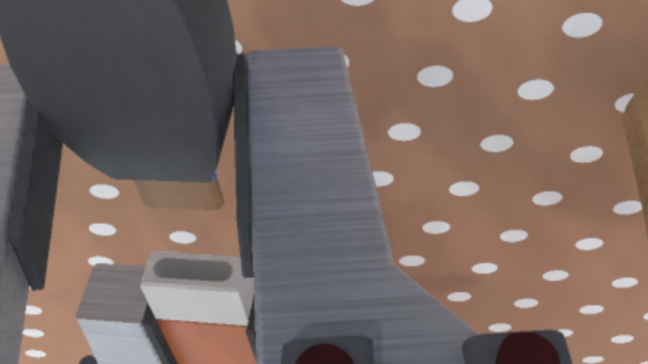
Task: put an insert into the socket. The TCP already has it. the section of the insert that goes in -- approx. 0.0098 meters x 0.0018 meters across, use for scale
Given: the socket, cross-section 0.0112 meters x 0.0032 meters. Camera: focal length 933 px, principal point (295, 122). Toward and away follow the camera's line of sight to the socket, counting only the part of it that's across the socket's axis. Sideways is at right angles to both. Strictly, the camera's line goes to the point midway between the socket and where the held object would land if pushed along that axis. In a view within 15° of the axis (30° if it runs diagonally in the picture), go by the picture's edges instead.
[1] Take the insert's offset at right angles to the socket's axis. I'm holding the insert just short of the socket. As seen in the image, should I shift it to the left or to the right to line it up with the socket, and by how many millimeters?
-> To the left, 2 mm

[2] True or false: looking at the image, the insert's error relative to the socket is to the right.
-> True

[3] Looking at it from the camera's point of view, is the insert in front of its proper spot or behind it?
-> front

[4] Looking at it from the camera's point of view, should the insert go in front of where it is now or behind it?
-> behind

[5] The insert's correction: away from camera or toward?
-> Away from the camera.

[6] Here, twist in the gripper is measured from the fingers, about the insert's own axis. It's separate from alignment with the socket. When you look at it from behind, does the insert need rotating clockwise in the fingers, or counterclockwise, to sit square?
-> counterclockwise
